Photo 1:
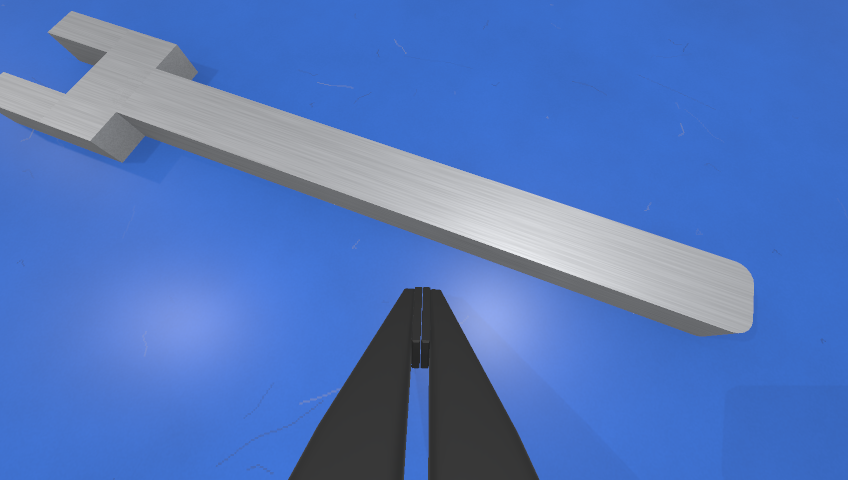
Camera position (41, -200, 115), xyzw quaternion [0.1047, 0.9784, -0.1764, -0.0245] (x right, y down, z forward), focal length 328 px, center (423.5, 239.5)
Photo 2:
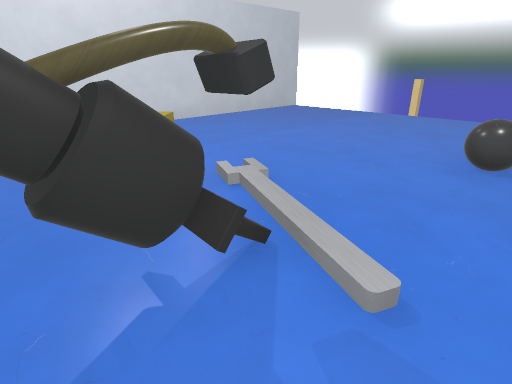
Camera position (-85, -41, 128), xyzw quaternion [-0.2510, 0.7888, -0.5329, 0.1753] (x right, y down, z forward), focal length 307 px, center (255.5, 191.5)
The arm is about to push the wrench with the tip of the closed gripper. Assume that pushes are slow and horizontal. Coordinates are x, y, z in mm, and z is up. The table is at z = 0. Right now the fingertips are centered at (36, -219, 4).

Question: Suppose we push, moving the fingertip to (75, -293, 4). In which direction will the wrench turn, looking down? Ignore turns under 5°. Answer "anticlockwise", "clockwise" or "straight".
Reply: straight
